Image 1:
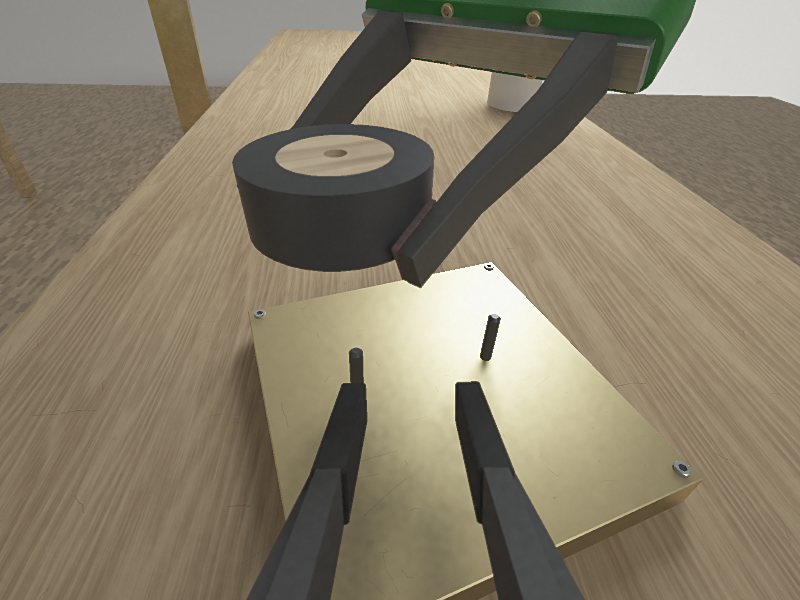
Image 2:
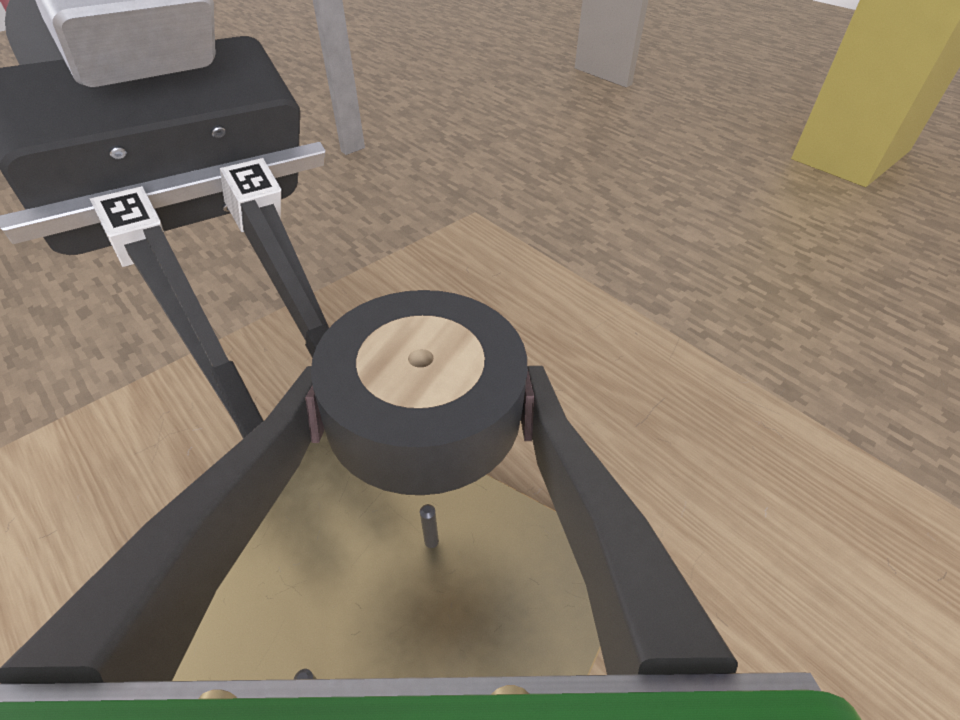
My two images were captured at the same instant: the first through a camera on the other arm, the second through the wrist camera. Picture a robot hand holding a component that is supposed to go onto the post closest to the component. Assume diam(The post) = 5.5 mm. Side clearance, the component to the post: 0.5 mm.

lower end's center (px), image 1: (341, 223)
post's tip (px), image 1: (355, 350)
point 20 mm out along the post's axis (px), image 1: (354, 310)
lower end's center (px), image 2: (424, 411)
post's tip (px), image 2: (427, 509)
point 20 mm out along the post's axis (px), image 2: (423, 479)
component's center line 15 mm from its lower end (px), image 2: (421, 374)
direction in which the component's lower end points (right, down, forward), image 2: [-0.03, 0.69, 0.72]
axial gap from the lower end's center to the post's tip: 54 mm
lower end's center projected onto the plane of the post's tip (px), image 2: (435, 506)
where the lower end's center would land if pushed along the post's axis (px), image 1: (348, 349)
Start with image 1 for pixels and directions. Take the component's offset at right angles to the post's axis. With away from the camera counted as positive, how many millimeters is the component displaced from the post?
1 mm
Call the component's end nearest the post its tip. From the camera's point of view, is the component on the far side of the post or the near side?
The far side
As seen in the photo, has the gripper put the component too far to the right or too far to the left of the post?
It has put it too far to the left.
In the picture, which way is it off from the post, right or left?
left
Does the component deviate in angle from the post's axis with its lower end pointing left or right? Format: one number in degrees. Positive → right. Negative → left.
2
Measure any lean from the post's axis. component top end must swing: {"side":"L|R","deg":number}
{"side":"R","deg":2}
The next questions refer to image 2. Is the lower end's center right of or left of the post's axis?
right
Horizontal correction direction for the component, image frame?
left
